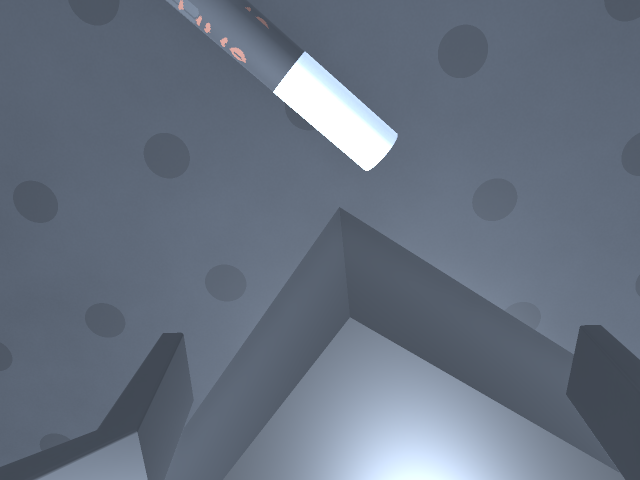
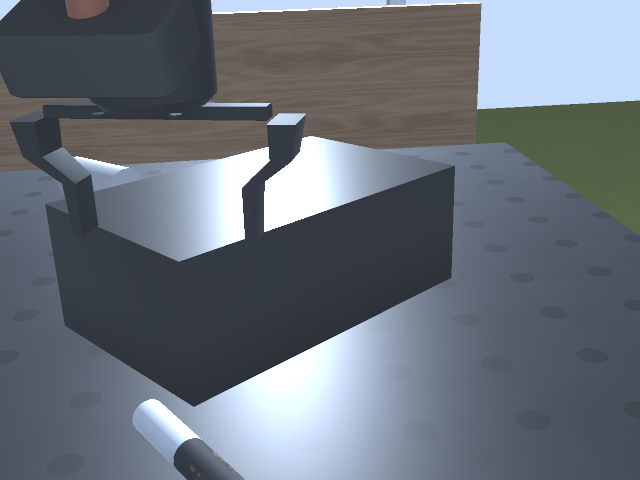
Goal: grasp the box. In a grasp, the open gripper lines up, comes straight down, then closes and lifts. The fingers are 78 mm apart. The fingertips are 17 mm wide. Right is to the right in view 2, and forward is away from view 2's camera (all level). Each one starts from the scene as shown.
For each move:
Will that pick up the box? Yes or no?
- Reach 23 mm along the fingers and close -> No
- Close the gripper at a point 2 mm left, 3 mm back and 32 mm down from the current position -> No
